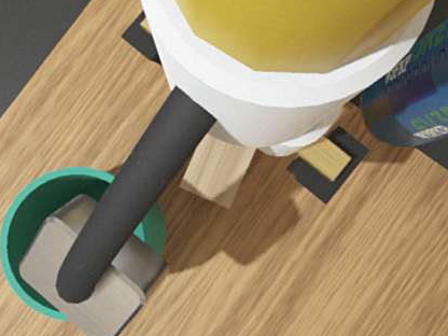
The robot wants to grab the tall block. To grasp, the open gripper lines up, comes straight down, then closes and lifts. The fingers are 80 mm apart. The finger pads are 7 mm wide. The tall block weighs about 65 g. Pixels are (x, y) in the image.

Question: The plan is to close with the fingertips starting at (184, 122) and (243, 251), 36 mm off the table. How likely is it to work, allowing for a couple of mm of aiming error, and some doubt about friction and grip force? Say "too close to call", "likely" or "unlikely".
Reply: too close to call
